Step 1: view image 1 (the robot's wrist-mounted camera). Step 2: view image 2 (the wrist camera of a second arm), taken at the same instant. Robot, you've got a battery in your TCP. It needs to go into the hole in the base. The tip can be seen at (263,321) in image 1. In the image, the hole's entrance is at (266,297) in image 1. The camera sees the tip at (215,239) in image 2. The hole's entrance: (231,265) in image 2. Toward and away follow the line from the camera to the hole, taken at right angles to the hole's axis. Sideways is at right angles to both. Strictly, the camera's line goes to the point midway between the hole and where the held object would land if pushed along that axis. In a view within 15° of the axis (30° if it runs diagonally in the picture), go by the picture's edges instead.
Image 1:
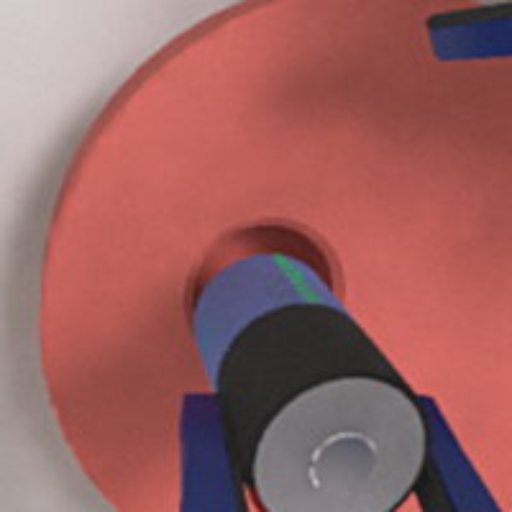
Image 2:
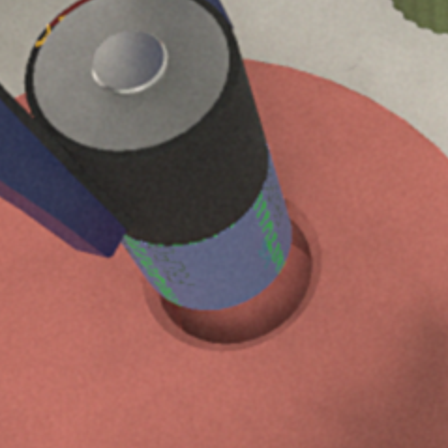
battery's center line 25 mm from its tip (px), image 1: (296,379)
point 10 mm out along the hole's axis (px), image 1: (277,319)
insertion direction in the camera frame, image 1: [0.01, -0.39, 0.92]
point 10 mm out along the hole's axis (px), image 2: (217,240)
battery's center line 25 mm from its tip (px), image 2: (180,167)
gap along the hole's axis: 6.1 mm
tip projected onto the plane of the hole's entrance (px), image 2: (223,254)
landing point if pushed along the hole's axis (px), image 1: (256,308)
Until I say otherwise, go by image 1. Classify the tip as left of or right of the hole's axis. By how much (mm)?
2.5 mm left
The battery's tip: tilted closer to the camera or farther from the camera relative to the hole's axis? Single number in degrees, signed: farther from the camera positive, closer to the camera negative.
2.4
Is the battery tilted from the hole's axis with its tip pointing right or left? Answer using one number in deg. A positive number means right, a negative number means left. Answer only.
-1.8
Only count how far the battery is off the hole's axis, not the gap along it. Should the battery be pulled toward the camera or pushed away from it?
pulled
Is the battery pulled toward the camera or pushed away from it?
pushed
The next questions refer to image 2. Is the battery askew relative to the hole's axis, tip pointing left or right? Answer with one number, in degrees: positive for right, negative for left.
-1.7
